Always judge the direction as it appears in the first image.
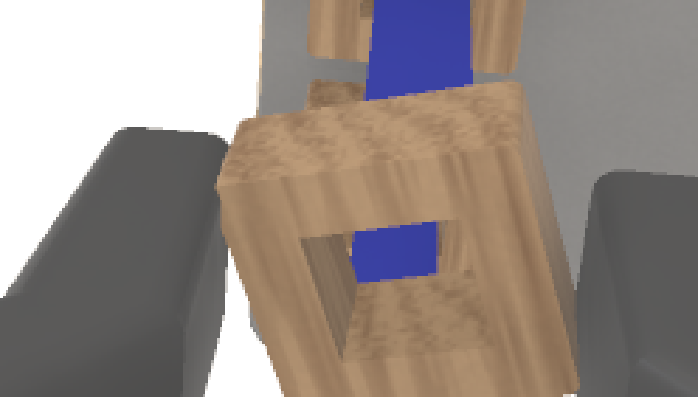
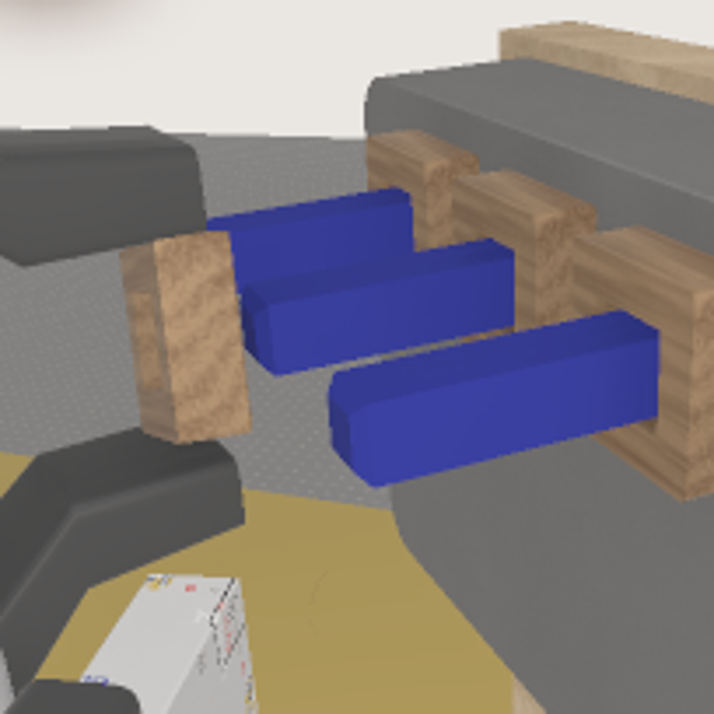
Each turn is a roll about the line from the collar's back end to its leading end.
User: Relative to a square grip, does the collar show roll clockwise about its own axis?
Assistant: no
